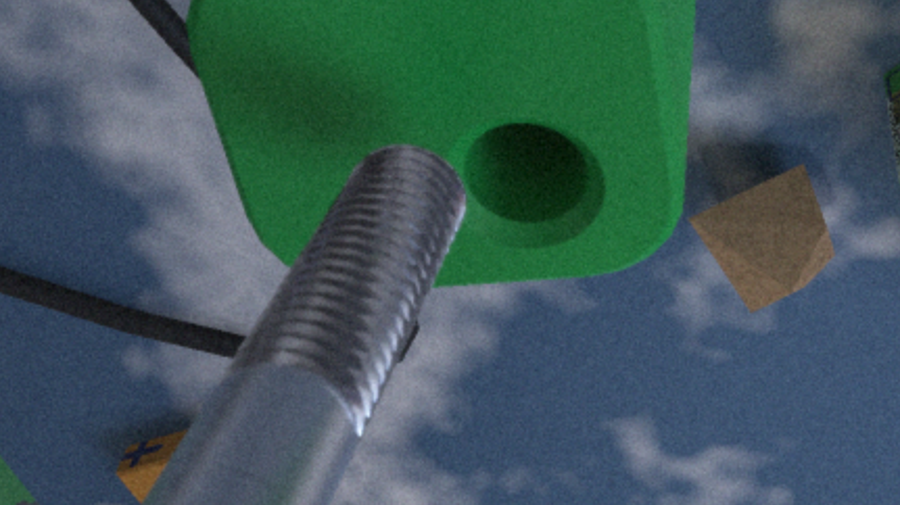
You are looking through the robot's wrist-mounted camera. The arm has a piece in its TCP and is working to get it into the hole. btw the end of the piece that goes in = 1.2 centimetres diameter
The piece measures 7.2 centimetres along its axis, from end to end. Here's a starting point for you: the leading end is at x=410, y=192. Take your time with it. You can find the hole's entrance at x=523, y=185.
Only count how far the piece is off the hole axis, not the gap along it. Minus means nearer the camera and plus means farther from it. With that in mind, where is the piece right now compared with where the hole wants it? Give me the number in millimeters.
-2.6 mm
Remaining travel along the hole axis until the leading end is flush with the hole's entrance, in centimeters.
0.90 cm
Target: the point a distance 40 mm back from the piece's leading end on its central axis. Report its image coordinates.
x=261, y=462
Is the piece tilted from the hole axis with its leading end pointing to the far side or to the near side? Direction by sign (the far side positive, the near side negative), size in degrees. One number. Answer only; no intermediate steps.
6
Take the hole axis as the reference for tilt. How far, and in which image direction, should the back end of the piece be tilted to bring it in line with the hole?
6° to the right
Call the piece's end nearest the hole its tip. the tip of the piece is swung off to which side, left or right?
right
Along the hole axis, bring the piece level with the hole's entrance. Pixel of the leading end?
x=427, y=140
